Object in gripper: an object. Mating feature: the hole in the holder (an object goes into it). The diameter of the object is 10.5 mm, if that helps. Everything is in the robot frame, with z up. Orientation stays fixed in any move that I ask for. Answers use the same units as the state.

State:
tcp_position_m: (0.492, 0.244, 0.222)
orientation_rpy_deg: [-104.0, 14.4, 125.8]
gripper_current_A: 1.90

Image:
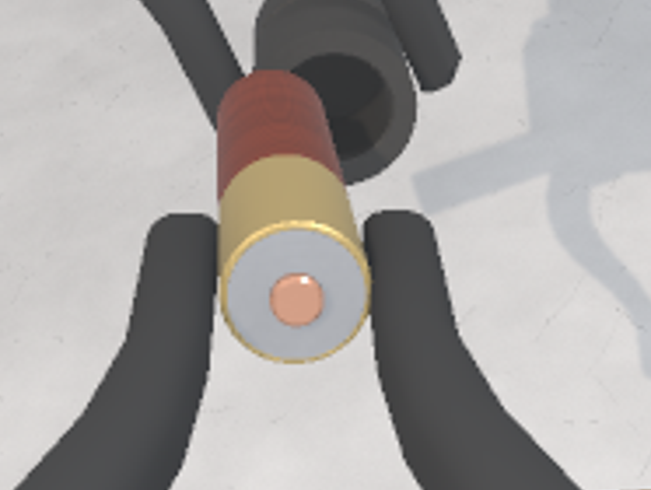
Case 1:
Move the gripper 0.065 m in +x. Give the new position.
(0.557, 0.244, 0.222)
